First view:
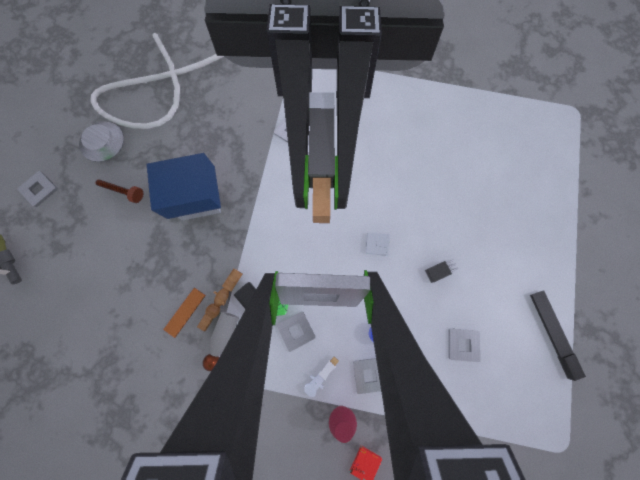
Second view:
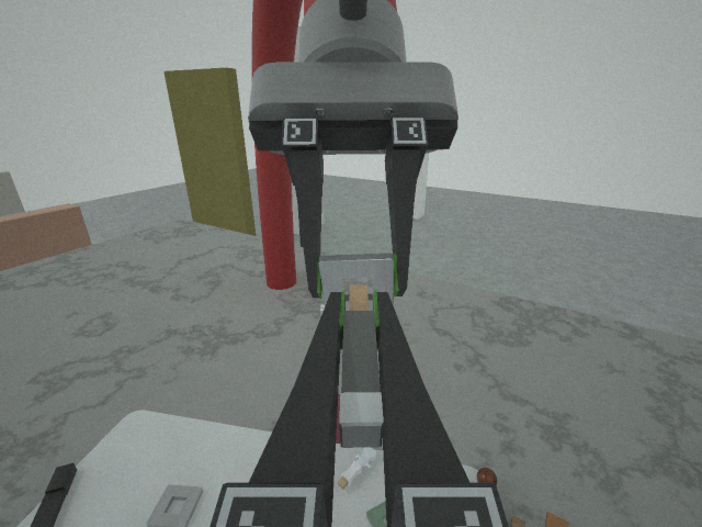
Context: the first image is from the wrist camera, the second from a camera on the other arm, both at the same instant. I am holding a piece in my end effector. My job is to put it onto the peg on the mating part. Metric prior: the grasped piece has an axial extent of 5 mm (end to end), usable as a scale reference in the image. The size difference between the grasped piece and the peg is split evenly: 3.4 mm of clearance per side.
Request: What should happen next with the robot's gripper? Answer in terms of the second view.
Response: Roll the piece 3° counterclockwise, as seen from its back end. Move the piece 15.5 mm to the near side. Then slide it straight on.

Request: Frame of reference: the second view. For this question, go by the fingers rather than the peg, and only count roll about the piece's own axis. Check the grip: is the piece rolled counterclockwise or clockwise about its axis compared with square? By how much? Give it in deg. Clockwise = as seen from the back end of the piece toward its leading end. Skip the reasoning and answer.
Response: clockwise, 3°
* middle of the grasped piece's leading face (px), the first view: (321, 285)
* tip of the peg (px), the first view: (321, 219)
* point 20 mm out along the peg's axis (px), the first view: (321, 272)
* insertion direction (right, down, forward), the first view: [0.00, -0.93, 0.36]
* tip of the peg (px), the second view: (358, 291)
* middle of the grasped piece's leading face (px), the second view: (357, 289)
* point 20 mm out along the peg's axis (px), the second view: (357, 262)
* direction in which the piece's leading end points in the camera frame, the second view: [-0.01, 0.57, -0.82]
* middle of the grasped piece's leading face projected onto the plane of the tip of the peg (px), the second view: (358, 322)
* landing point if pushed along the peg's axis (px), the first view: (321, 235)

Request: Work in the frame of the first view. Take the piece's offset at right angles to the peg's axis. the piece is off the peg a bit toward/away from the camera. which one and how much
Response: away, 15.5 mm

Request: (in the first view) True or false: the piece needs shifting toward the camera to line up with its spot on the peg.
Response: True
